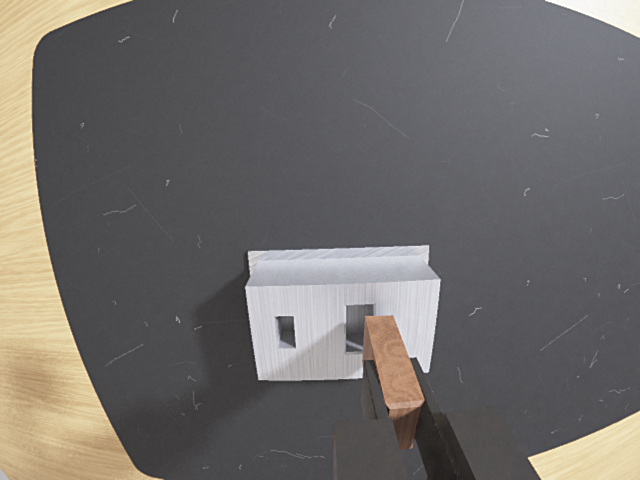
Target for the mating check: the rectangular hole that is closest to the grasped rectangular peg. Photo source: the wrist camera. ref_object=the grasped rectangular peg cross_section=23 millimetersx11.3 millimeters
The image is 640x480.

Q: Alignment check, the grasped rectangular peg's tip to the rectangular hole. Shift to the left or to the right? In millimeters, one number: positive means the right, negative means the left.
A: -6.1

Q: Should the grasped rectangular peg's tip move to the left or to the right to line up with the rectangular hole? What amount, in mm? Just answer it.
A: 6.1 mm left

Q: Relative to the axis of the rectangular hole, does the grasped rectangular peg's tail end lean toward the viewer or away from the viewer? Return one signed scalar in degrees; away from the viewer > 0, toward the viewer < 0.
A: 3

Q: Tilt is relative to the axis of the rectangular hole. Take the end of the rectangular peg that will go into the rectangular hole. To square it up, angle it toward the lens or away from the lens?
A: Away from the lens

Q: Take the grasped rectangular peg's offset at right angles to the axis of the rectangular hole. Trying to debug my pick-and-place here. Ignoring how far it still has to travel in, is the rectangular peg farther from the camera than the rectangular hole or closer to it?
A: Farther

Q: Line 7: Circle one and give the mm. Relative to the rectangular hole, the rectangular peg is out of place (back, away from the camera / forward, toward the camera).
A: Back, away from the camera, 1.7 mm
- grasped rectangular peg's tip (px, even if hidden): (376, 337)
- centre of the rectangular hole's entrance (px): (359, 330)
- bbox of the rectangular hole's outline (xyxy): [346, 305, 373, 353]
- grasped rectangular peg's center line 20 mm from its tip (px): (384, 368)
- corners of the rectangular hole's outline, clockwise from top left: (346, 306), (373, 305), (372, 351), (346, 353)
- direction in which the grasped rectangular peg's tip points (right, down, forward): [-0.02, -0.32, 0.95]
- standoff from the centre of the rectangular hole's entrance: 6.4 mm
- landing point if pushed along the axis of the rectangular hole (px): (374, 330)
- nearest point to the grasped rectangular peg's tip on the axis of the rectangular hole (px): (361, 338)
